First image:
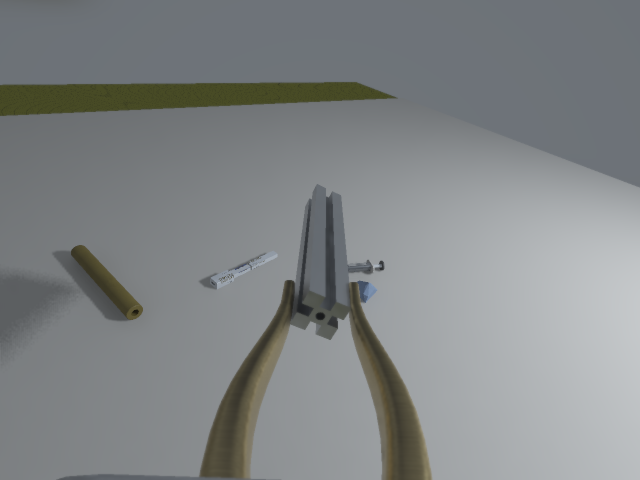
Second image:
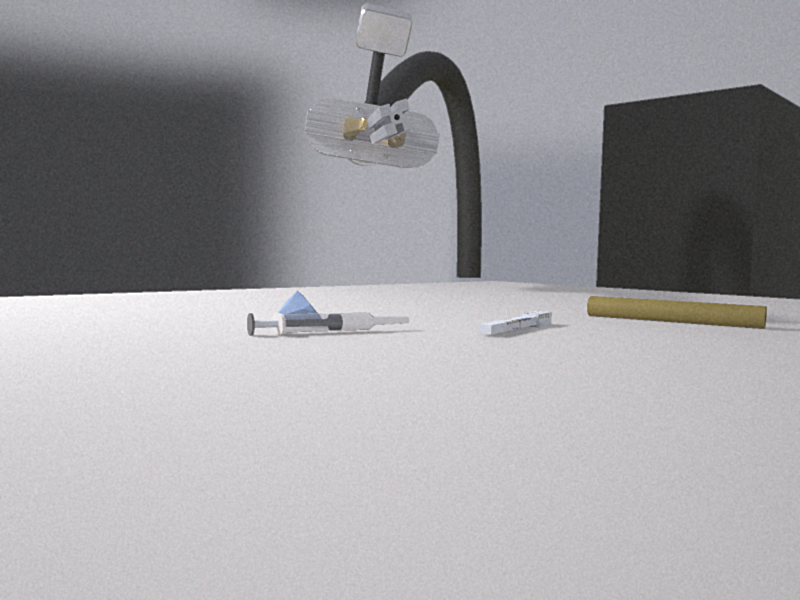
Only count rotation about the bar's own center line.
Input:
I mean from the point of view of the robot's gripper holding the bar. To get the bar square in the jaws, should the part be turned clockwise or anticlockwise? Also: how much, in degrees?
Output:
anticlockwise, 25.1°
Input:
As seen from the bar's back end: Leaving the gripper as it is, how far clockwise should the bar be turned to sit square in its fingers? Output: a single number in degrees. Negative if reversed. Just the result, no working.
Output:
-25.1
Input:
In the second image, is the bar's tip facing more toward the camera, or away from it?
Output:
toward
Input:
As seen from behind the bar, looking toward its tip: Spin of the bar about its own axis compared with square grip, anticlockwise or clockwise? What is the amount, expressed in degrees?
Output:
clockwise, 25.1°
